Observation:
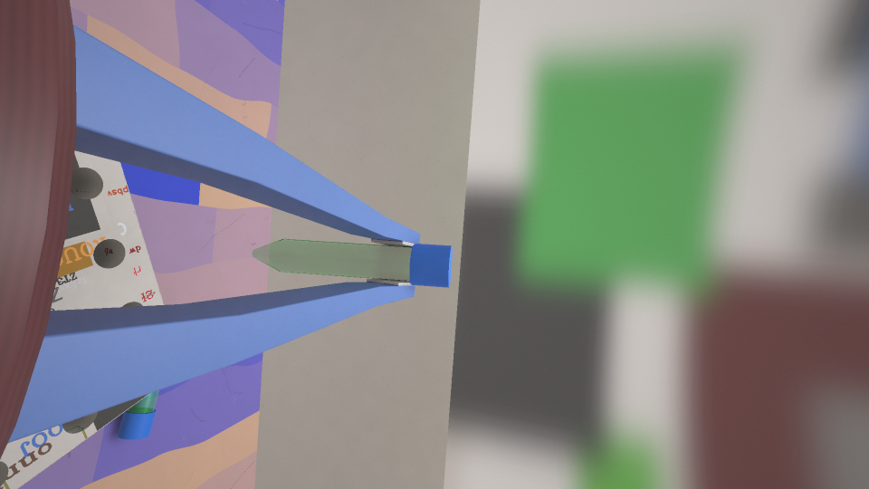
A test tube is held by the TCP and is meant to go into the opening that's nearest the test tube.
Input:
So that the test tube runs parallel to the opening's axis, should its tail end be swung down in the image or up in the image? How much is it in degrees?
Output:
2.2 degrees down

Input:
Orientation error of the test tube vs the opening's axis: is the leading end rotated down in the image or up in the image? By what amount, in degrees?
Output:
2.2 degrees down

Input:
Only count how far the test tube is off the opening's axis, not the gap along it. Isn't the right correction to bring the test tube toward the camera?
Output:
No

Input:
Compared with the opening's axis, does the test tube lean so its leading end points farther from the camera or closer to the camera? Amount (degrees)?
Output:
10.7 degrees closer

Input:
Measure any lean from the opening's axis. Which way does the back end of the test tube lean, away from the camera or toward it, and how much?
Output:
Away from the camera, 10.7 degrees.

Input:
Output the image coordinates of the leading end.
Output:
(254, 253)

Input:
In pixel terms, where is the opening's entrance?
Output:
(110, 253)

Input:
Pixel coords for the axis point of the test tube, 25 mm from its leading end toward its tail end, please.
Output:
(312, 257)

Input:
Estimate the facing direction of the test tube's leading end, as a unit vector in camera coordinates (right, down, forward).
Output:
[-0.99, -0.06, 0.11]

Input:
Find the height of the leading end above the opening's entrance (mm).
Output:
85.9

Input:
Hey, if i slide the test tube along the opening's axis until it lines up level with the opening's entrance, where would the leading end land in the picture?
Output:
(107, 238)
